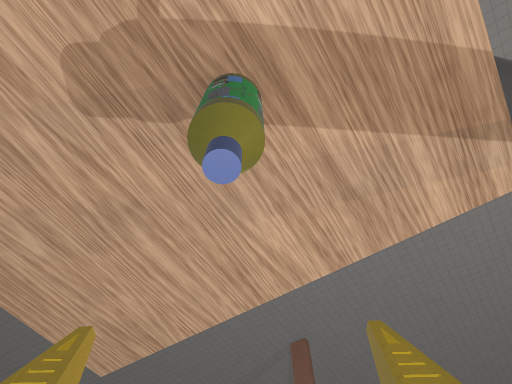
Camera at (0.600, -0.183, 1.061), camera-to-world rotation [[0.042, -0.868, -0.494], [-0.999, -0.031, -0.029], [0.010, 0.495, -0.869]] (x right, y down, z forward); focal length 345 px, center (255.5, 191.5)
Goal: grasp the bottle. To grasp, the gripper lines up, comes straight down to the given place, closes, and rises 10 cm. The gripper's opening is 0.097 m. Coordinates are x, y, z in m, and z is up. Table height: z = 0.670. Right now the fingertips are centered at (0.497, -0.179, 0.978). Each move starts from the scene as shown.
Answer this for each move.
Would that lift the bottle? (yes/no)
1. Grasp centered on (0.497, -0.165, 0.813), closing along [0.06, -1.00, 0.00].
yes
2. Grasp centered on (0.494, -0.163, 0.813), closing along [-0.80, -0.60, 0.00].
yes
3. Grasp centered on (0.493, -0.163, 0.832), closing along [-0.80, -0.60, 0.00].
yes
